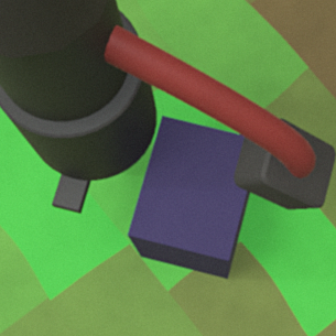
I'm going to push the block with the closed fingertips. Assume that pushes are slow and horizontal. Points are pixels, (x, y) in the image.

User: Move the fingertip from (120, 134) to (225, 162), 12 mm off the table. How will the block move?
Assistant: It slides, and turns clockwise by about 35° (seen from above).

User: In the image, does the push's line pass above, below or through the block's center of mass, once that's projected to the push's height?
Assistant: Above it

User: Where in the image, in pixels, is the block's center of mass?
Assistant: (196, 201)
